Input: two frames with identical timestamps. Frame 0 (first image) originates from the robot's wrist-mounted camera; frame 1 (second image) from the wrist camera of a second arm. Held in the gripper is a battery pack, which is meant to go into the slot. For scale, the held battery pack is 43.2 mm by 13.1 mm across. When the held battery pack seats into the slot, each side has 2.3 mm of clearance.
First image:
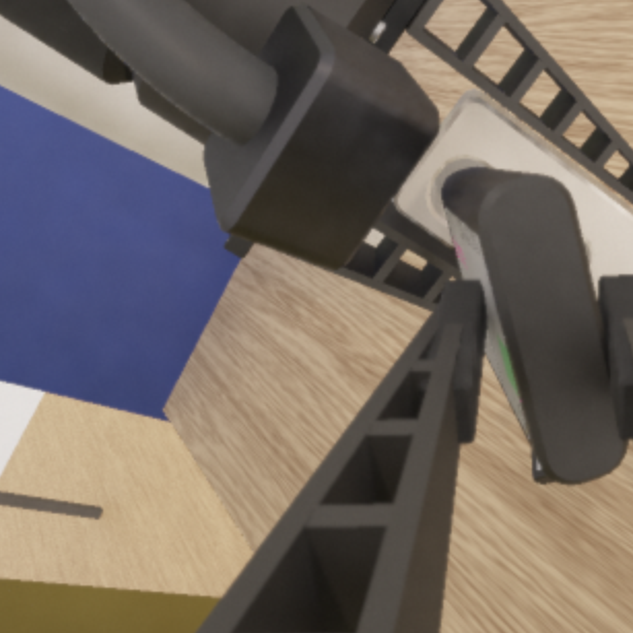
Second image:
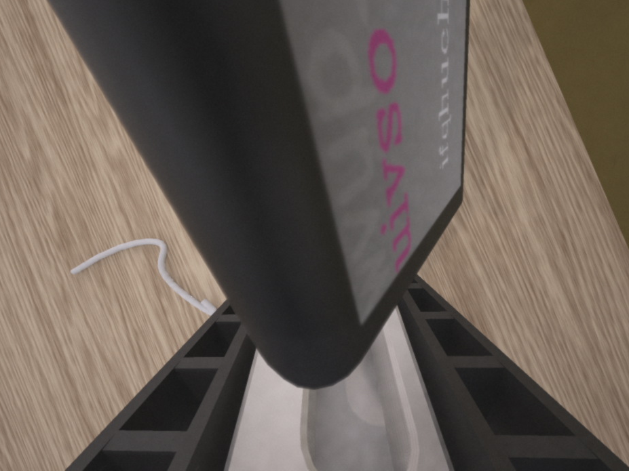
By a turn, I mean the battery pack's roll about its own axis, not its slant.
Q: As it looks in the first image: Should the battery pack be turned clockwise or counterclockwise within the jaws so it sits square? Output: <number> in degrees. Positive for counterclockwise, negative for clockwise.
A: -12
